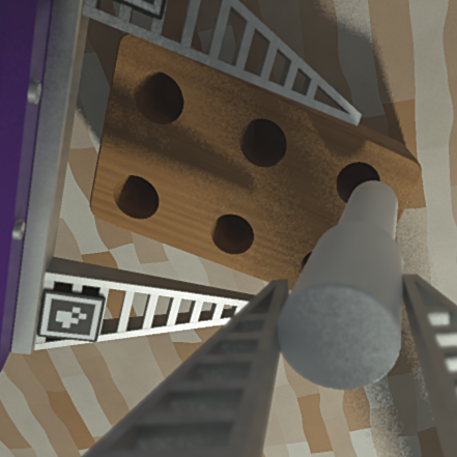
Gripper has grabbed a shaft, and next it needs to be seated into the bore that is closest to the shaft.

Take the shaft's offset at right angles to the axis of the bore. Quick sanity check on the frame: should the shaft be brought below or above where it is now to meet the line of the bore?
Above
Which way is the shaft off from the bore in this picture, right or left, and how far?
Right, 5.2 mm
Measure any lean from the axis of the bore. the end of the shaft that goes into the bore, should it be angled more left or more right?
left
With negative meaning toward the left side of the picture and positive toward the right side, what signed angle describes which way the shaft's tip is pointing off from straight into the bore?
+8°
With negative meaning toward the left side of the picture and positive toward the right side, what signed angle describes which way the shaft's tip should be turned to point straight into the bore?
-8°
